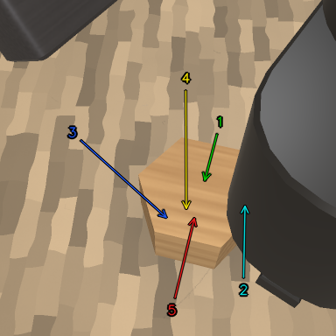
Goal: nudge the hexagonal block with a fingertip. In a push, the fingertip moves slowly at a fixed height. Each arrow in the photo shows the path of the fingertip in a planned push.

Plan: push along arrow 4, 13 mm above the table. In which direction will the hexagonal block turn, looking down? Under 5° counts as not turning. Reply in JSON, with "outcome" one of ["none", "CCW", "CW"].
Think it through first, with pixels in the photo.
The push goes from (185, 90) to (186, 208).
In the photo, it goes mostly down.
The center of mass is at (197, 202).
The push's line passes left of the center of mass.
Pushing down, left of the center of mass, turns it counterclockwise.
Answer: {"outcome": "CCW"}
